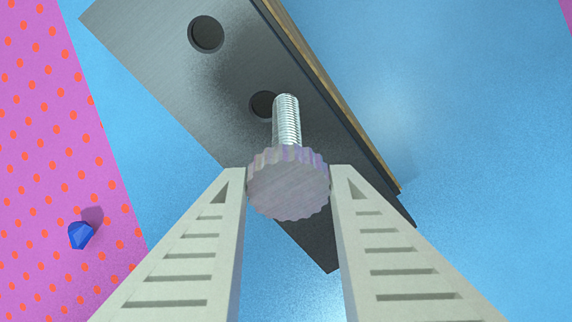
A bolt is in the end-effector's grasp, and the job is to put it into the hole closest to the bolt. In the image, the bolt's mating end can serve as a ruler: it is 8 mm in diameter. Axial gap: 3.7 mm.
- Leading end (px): (285, 104)
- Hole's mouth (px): (265, 106)
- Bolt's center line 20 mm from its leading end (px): (287, 144)
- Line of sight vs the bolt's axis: 31°
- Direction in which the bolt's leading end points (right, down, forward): [-0.02, -0.64, 0.77]
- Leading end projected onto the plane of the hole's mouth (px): (285, 99)
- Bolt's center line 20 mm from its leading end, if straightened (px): (285, 132)
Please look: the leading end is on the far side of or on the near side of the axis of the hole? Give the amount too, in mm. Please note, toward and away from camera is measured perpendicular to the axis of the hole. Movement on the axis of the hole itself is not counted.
Near side, 2.7 mm
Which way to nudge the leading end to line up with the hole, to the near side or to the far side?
Far side
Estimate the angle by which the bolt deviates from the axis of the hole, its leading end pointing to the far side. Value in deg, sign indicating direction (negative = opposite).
-10
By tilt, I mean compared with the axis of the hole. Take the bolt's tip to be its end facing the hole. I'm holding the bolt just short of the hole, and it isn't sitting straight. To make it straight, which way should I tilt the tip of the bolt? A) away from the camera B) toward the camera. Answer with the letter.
A
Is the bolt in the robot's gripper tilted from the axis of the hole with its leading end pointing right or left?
Left
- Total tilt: 10°
